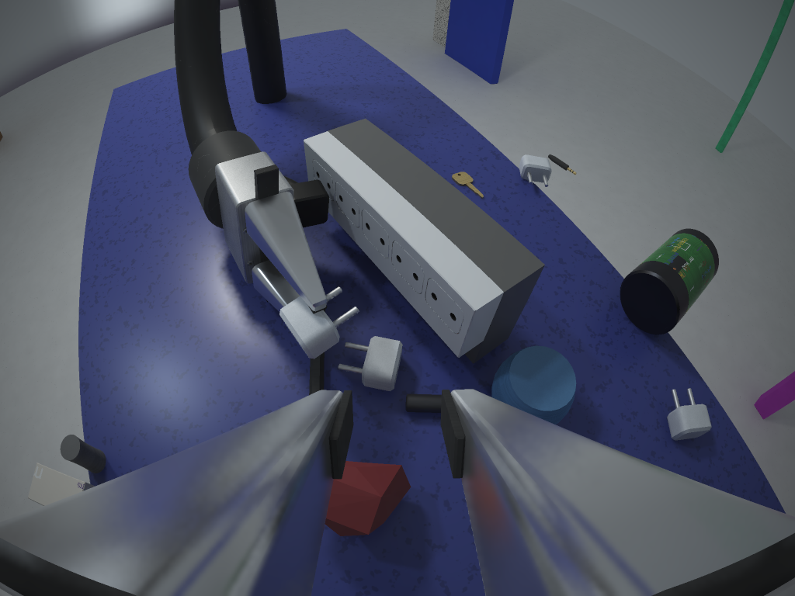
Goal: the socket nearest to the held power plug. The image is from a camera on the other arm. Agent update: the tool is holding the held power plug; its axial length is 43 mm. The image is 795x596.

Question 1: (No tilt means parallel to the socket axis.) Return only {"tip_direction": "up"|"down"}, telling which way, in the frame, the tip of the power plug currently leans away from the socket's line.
{"tip_direction": "up"}

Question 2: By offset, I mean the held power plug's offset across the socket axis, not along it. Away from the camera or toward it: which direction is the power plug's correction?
Toward the camera.

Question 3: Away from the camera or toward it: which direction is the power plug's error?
Away from the camera.

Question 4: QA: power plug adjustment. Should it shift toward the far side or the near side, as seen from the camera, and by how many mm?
Near side, 2.7 mm

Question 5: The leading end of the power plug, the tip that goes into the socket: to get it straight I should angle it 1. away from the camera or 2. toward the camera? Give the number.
1

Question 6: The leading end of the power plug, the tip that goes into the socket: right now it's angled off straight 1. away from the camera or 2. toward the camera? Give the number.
2

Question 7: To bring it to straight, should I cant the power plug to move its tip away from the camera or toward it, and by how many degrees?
Tip away from the camera, 6°
